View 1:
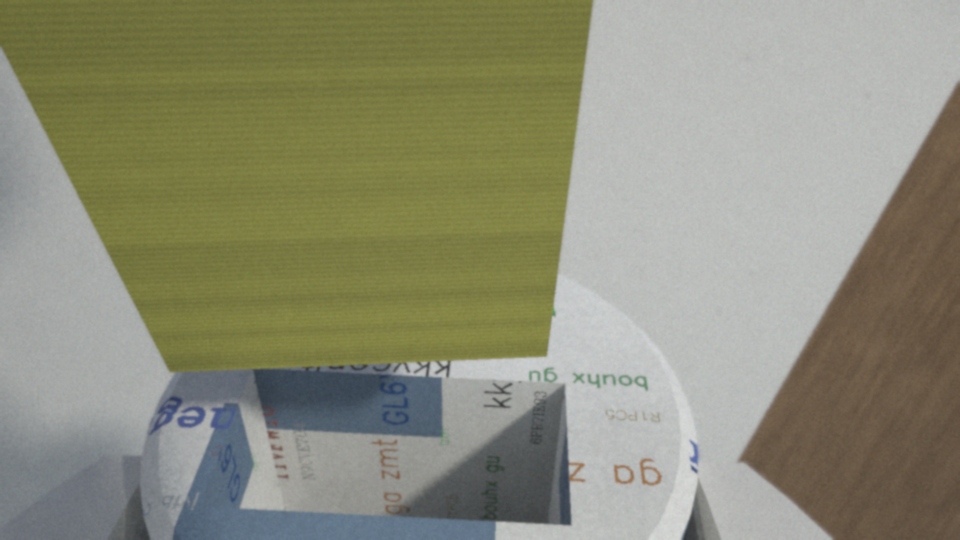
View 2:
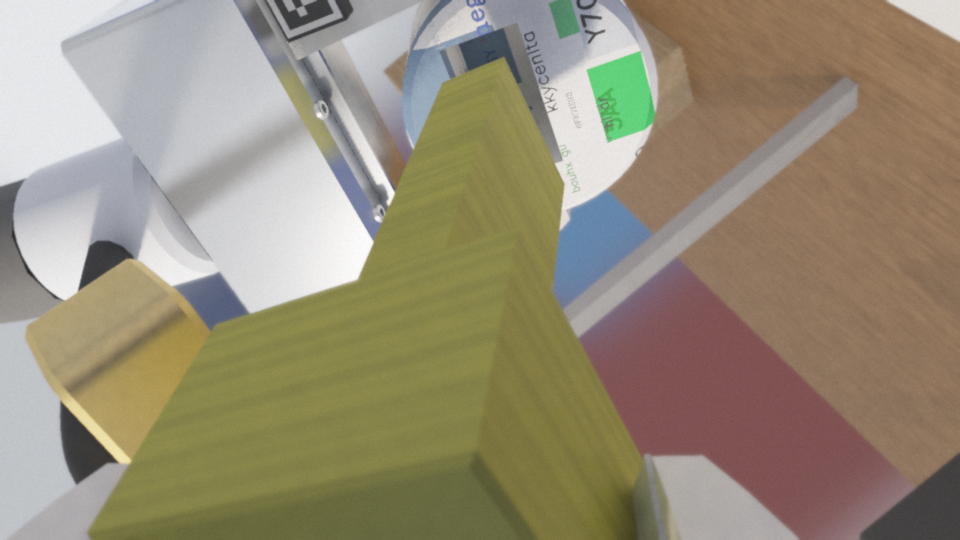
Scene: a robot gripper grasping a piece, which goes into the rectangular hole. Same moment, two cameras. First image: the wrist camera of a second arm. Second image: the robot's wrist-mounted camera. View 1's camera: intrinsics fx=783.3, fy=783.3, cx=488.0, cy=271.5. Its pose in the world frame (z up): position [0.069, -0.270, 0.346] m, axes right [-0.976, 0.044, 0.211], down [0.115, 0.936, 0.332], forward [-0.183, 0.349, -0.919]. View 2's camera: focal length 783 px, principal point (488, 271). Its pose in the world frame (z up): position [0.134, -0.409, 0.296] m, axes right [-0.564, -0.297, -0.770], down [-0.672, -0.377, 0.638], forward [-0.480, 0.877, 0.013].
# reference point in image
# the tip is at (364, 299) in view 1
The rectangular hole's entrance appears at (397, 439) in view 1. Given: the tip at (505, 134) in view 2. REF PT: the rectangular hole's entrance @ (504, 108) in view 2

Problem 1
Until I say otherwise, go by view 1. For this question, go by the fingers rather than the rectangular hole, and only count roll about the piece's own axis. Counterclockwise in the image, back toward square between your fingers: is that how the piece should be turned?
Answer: No
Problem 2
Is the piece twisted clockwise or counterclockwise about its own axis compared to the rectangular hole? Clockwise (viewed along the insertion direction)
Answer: Counterclockwise
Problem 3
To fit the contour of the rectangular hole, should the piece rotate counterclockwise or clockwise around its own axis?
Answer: Clockwise
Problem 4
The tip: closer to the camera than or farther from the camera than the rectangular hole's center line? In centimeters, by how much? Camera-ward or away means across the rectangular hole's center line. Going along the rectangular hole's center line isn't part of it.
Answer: 0.1 cm farther
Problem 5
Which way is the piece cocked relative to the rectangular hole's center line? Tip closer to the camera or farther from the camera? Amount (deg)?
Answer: 10° farther
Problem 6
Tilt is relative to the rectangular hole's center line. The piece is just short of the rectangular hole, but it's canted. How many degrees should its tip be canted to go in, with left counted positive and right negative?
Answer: +2°
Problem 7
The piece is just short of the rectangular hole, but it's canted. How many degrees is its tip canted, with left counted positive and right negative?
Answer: -2°
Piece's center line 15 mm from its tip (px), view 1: (345, 184)
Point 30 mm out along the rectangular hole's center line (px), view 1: (381, 221)
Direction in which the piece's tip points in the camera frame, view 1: [-0.02, 0.66, 0.76]
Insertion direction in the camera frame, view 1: [-0.03, 0.78, 0.63]
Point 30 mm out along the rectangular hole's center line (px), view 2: (510, 161)
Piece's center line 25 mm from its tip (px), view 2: (491, 192)
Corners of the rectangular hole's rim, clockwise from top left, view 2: (439, 50), (517, 22), (563, 160), (492, 184)
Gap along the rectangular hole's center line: 2.1 cm
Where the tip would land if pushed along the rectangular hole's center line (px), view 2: (501, 100)
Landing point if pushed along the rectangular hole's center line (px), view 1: (377, 438)
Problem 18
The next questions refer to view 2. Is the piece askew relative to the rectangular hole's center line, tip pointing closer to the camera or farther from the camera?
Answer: Closer
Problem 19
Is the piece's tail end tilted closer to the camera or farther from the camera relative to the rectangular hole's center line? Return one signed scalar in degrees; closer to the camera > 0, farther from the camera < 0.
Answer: -2
